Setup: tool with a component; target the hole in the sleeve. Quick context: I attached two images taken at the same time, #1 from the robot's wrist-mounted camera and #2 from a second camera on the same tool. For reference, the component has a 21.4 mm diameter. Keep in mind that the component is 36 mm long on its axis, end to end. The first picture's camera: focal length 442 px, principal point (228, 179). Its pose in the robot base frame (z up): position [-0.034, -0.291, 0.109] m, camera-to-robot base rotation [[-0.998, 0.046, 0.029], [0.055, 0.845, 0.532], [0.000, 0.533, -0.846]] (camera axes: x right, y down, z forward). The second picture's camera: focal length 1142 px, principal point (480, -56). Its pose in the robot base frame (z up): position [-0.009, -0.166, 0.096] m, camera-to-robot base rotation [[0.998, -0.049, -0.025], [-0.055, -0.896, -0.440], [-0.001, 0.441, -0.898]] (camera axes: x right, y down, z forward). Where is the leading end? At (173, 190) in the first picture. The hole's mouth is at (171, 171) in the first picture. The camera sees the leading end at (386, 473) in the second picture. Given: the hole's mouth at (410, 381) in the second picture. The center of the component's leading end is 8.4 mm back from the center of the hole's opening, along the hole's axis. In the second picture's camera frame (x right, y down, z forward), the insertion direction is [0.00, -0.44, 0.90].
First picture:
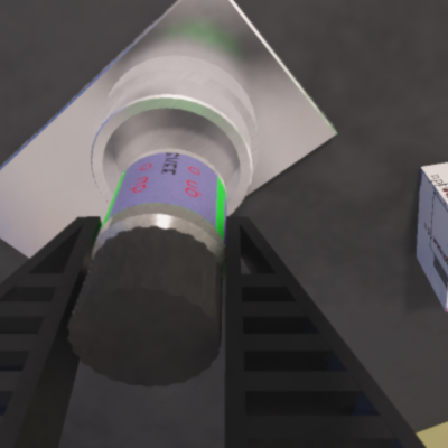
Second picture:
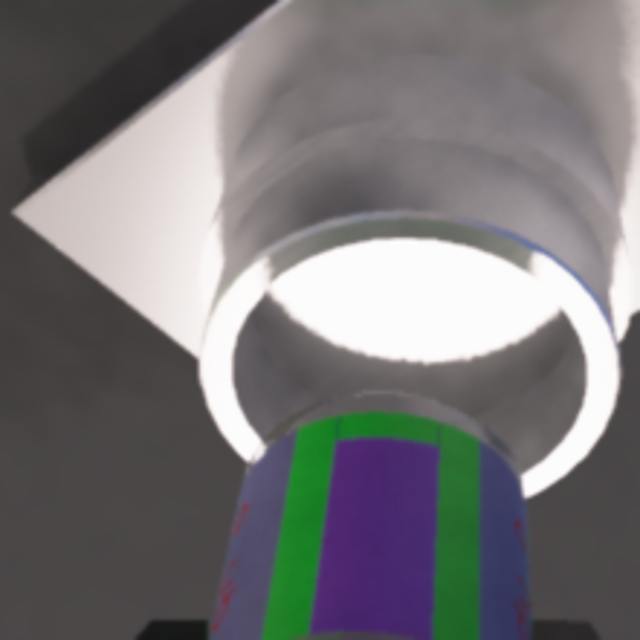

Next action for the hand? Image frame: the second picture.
It's lined up and straight, so push it straight in.
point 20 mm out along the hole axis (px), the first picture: (160, 228)
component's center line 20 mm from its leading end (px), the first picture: (161, 257)
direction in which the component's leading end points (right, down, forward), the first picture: [0.00, -0.53, 0.85]
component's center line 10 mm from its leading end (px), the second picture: (376, 595)
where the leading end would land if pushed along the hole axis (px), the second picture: (394, 387)
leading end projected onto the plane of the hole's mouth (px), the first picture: (177, 168)

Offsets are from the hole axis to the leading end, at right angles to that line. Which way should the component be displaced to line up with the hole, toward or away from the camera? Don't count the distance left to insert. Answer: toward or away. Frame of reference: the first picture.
away
